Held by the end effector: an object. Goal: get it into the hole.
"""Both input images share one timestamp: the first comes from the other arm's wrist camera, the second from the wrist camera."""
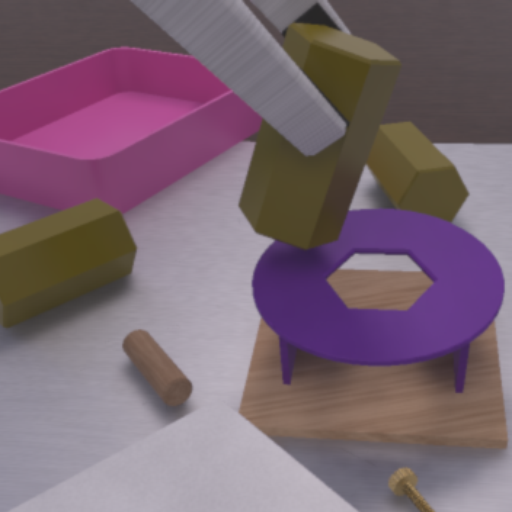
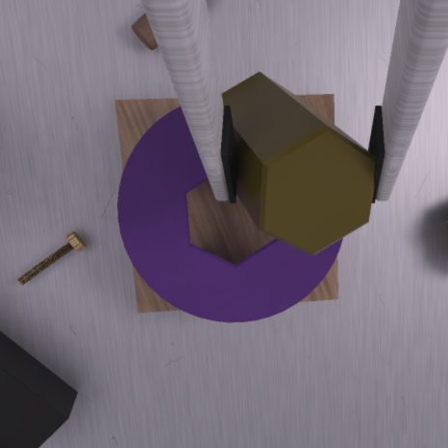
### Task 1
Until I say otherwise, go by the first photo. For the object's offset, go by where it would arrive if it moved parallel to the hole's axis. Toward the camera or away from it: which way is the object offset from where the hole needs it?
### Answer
Away
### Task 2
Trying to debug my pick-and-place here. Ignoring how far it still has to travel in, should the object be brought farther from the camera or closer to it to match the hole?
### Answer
Closer
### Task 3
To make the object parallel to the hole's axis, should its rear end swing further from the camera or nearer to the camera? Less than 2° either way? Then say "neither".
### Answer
nearer
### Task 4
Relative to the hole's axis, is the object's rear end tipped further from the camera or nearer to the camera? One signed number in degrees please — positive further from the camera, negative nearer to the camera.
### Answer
10
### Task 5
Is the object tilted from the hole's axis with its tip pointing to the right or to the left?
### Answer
left
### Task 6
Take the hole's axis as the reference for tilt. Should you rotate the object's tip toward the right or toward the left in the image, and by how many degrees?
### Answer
Toward the right, 20°
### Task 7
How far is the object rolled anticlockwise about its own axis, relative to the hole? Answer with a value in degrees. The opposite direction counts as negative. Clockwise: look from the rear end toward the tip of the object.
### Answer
-3
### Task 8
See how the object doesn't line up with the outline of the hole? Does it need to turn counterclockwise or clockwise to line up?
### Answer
counterclockwise
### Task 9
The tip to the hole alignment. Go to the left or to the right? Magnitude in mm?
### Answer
35.0 mm right
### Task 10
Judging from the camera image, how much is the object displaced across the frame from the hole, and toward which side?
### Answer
35.0 mm toward the left
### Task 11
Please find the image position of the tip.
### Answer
(287, 225)
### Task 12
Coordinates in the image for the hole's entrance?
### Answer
(379, 277)
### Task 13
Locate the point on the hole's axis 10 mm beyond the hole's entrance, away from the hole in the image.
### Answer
(380, 255)
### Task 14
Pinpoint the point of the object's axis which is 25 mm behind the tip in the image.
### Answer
(306, 165)
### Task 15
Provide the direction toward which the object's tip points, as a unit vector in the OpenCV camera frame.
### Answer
[-0.30, 0.80, 0.52]
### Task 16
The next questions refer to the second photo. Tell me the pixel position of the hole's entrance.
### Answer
(232, 216)
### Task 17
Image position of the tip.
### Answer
(256, 125)
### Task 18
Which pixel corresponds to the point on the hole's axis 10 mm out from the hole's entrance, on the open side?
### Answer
(232, 219)
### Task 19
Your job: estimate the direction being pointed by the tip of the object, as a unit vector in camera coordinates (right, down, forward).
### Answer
[-0.33, -0.51, 0.79]
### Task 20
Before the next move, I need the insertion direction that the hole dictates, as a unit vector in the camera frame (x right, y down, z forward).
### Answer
[-0.13, -0.23, 0.96]
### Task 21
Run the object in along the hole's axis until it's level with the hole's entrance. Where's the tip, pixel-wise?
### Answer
(254, 127)
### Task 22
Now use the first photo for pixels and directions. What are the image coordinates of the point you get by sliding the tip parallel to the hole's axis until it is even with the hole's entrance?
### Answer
(289, 257)
